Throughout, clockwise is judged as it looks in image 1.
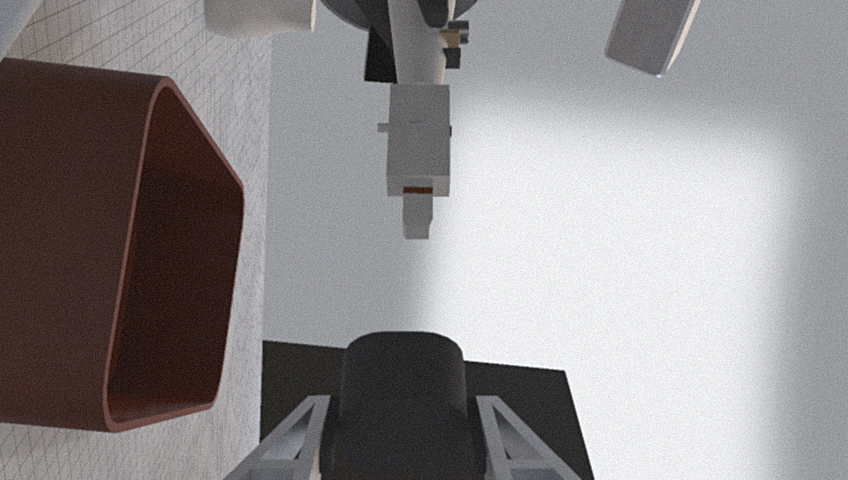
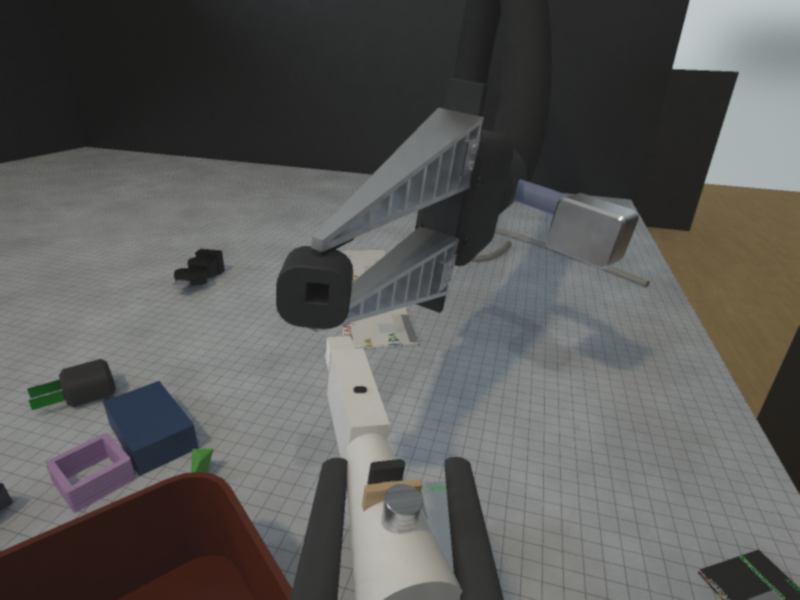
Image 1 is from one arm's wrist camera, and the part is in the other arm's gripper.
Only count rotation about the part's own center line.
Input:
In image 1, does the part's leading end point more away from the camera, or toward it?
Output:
toward

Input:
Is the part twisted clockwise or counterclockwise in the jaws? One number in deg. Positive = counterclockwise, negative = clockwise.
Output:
8
